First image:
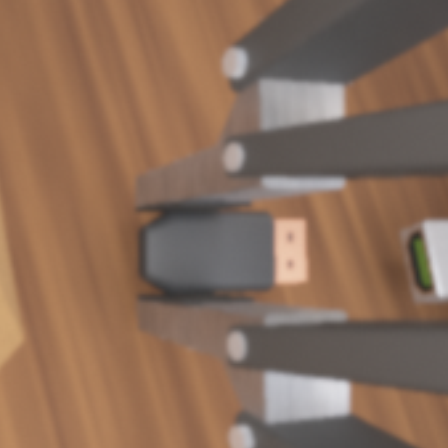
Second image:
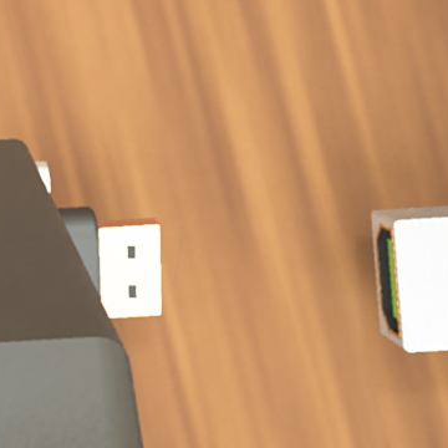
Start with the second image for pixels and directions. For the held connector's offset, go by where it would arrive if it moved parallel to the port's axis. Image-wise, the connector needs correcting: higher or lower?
Lower
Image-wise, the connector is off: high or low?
High
